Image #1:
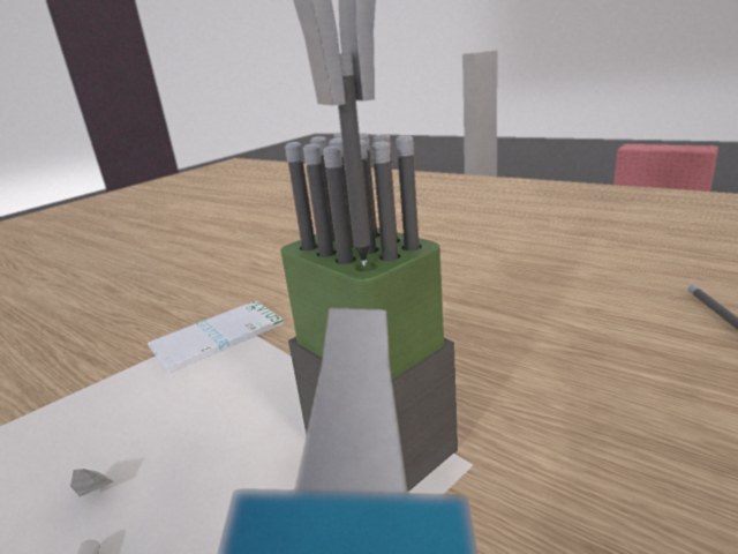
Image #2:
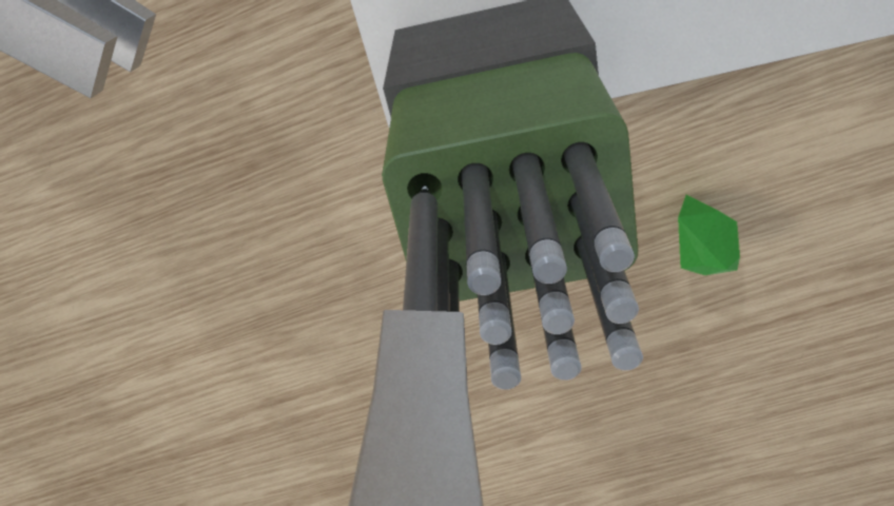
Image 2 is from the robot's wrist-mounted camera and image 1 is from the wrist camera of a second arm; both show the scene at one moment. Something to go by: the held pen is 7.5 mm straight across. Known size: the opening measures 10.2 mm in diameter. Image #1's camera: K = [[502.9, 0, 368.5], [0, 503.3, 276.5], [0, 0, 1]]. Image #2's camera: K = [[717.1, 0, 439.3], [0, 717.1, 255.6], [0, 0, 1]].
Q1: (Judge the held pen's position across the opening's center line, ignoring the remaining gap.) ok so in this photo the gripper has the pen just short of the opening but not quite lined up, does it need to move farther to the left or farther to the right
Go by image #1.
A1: farther to the right

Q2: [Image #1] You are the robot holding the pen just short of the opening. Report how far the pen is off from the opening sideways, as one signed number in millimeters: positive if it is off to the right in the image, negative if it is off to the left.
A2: -0.9 mm

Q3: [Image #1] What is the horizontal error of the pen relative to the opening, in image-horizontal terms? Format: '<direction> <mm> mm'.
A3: left 0.9 mm
